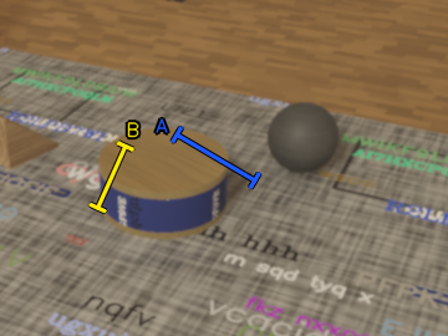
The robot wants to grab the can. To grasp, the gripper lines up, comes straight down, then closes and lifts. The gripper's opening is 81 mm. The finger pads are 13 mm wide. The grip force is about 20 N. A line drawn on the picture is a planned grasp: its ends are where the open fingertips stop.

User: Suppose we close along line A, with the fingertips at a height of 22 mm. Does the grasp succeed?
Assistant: No.
